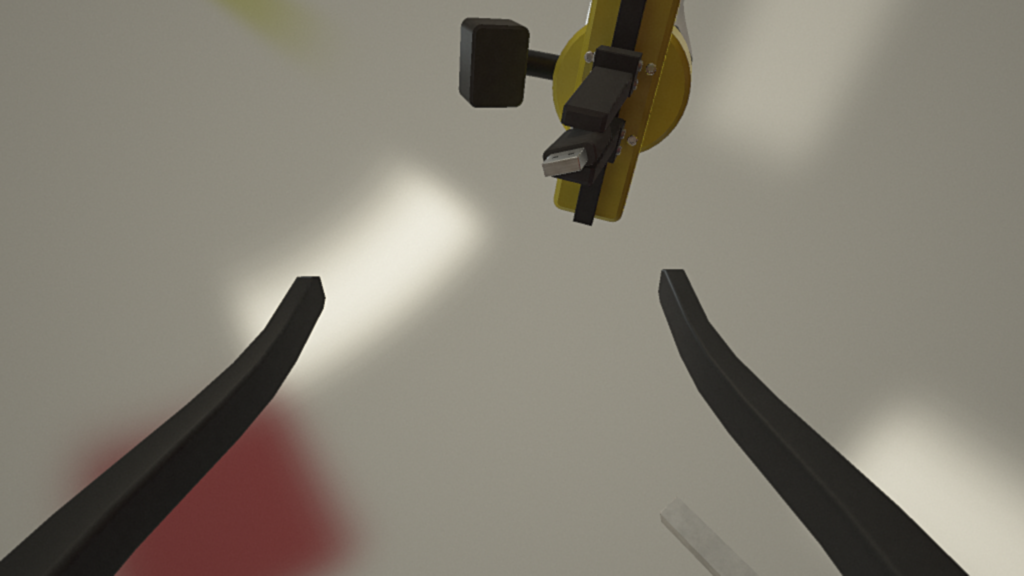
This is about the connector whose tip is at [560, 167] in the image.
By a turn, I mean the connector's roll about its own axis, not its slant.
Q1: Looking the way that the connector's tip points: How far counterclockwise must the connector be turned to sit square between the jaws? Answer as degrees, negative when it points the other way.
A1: +25
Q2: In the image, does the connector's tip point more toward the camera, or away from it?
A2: Toward
